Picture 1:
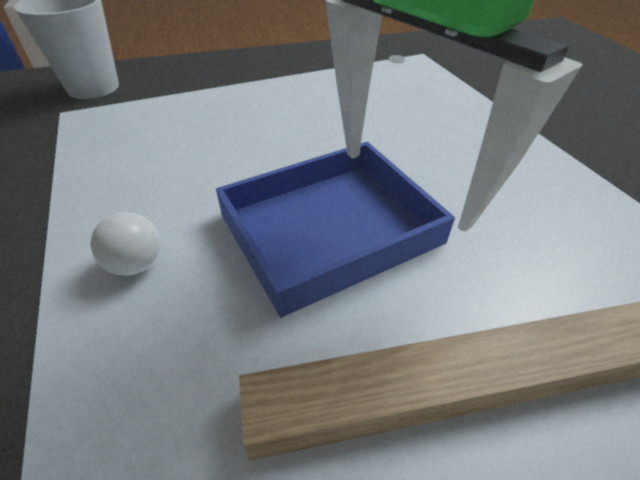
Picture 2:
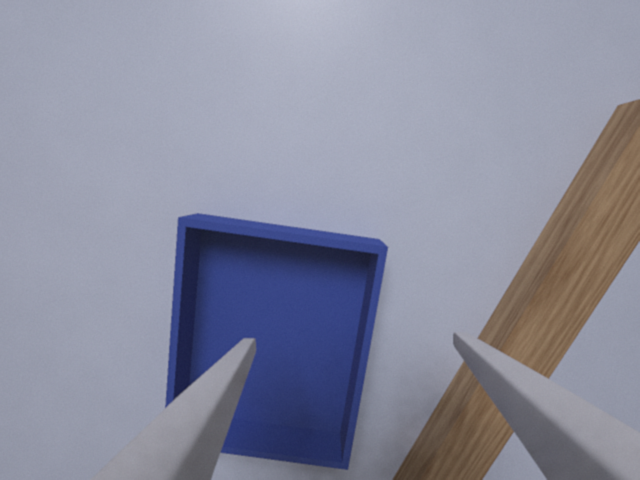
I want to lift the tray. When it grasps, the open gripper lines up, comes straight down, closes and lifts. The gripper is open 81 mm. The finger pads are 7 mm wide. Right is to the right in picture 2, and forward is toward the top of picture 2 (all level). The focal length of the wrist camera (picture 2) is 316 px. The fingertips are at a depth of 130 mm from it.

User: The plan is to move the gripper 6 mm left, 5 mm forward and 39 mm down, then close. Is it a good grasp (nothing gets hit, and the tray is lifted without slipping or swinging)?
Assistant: Yes.

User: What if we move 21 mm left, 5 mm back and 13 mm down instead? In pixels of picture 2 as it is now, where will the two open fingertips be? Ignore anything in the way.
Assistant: [217, 340] and [394, 335]
